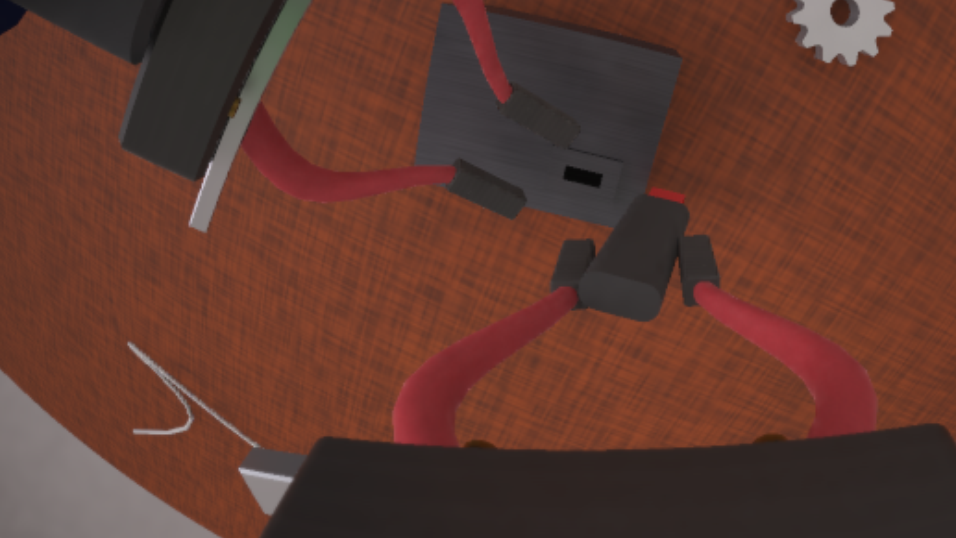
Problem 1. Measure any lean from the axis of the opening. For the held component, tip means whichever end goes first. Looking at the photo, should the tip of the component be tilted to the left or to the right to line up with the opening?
To the left.
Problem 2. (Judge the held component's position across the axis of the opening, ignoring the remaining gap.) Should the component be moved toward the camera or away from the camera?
toward the camera
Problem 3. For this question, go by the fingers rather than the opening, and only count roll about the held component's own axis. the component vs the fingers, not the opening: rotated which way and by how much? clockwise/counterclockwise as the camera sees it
clockwise, 13°
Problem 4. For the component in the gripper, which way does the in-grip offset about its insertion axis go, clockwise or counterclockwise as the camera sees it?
clockwise
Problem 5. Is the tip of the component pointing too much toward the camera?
No
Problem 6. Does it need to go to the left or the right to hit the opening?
left
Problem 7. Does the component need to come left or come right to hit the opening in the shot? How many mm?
Left, 28 mm
